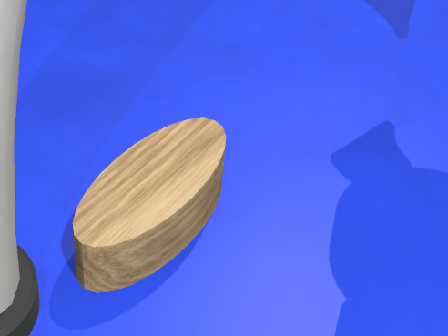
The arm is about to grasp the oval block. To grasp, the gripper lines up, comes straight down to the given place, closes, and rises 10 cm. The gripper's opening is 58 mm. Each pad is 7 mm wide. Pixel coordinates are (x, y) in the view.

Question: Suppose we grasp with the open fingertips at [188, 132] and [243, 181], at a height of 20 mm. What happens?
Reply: It slips out as the fingers close.
